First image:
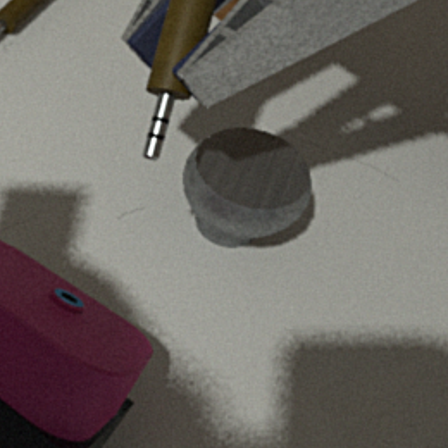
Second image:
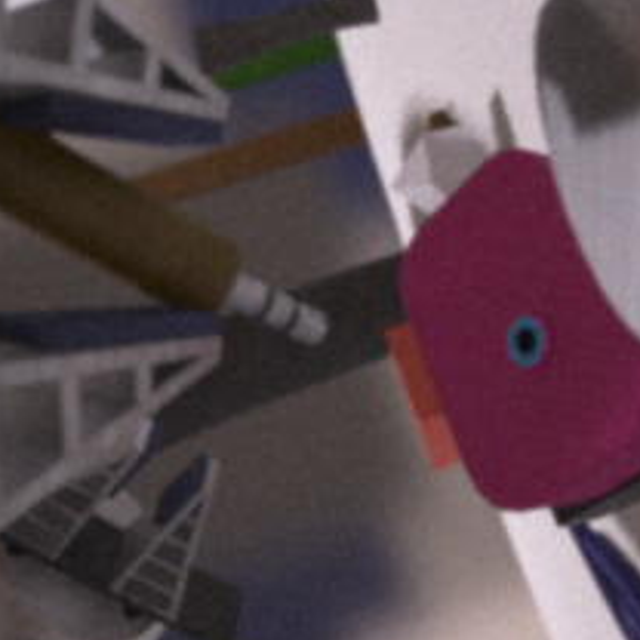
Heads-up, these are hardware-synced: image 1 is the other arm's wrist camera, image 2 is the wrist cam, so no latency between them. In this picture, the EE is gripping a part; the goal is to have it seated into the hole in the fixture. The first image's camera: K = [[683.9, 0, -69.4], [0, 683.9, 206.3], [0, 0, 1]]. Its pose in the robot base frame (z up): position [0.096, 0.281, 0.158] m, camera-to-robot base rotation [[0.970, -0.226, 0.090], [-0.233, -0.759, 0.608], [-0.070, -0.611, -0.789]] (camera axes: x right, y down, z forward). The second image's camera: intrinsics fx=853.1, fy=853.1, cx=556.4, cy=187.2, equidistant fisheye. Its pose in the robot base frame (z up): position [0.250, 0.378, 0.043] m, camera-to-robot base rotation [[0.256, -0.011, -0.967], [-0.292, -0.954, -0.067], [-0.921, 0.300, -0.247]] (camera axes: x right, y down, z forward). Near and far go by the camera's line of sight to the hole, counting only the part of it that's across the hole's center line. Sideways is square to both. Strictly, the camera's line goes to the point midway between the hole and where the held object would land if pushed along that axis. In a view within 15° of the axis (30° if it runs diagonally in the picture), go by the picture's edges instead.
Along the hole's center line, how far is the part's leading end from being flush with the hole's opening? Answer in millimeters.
34.9 mm
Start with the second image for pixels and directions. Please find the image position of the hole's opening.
(525, 341)
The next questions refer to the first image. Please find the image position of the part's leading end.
(149, 159)
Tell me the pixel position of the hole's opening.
(69, 297)
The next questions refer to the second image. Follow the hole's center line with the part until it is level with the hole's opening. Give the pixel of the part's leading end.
(530, 341)
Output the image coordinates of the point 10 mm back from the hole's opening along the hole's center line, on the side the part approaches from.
(474, 339)
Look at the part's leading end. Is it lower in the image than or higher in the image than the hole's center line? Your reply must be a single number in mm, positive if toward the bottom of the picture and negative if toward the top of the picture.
0.0
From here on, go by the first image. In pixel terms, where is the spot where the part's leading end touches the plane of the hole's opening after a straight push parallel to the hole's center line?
(71, 298)
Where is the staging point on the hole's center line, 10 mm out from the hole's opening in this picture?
(90, 259)
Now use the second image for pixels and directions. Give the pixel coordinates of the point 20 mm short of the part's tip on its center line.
(168, 255)
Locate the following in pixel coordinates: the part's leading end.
(320, 331)
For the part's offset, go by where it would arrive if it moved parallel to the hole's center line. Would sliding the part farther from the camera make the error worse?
No
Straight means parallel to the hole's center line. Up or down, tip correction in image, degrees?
Up 18.8°
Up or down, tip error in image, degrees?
Down 18.8°
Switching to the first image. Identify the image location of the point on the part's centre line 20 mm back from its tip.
(175, 65)
